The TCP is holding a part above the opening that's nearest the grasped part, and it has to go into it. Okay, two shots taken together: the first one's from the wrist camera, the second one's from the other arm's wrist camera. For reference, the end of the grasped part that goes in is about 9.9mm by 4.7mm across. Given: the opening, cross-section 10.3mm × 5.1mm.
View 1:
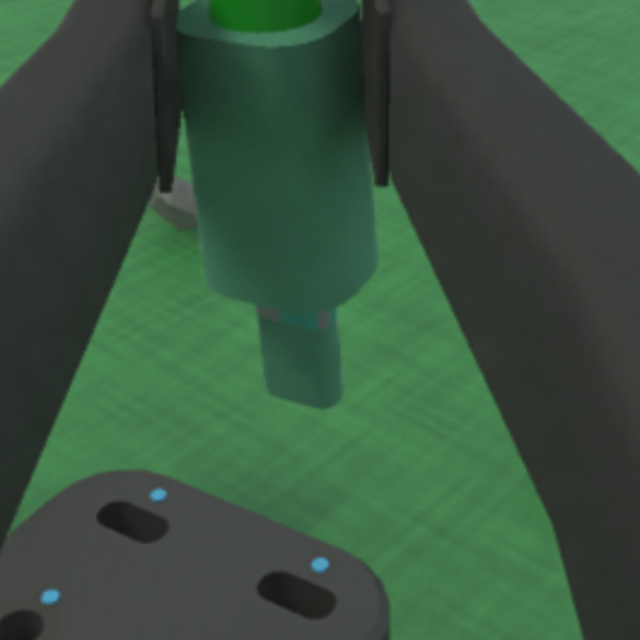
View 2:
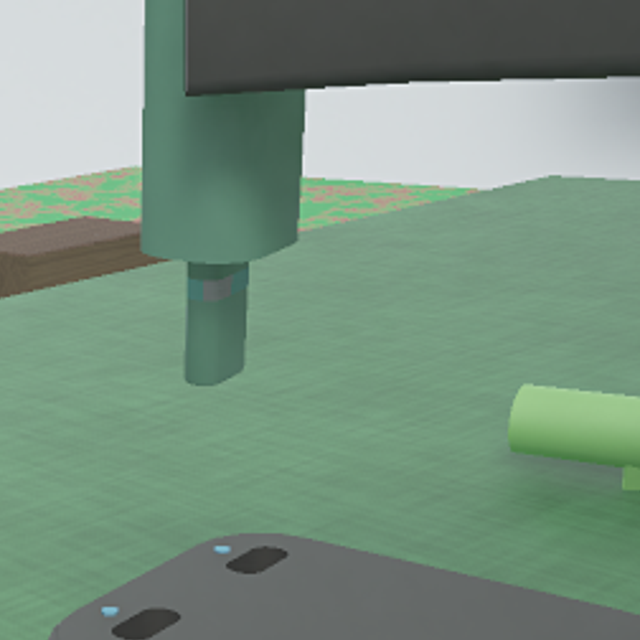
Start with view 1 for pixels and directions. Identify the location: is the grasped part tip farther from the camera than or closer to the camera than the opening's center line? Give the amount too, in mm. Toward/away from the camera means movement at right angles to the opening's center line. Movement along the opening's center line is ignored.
5.8 mm farther
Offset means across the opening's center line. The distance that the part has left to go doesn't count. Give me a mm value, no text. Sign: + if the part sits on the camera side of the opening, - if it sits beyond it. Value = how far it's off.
-5.8
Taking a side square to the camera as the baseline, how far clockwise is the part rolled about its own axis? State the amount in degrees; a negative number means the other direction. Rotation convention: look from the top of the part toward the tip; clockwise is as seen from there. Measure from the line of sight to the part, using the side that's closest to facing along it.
33.9
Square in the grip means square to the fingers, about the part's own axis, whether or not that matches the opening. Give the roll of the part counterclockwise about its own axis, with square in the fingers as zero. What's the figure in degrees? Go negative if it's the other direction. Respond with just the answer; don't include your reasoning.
-31.9
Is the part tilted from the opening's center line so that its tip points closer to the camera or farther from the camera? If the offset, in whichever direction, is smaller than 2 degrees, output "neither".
neither
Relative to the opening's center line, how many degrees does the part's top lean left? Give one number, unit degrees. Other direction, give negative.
3.6
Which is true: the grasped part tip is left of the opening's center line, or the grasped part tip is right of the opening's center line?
right
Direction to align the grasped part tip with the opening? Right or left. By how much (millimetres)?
1.7 mm left
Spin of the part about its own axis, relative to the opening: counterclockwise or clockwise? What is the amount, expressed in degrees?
2.4 degrees counterclockwise
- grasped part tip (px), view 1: (304, 391)
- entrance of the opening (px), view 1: (296, 594)
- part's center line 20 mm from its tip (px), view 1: (289, 245)
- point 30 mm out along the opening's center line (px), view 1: (290, 384)
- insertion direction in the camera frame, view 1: [0.01, 0.94, 0.35]
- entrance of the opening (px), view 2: (257, 559)
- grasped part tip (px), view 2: (214, 375)
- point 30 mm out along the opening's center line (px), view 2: (263, 337)
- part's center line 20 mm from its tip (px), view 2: (220, 220)
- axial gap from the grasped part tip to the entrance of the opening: 24.9 mm
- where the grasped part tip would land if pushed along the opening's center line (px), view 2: (211, 554)
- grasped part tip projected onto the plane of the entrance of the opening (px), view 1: (309, 559)
